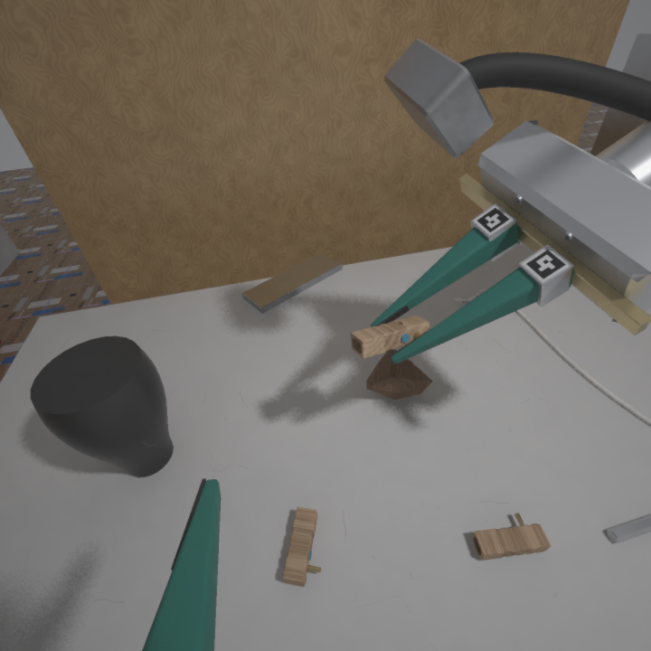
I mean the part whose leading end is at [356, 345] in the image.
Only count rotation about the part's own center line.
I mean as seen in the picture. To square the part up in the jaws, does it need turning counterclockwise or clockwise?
Clockwise
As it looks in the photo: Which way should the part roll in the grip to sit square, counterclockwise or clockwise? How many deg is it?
Clockwise, 28.3°
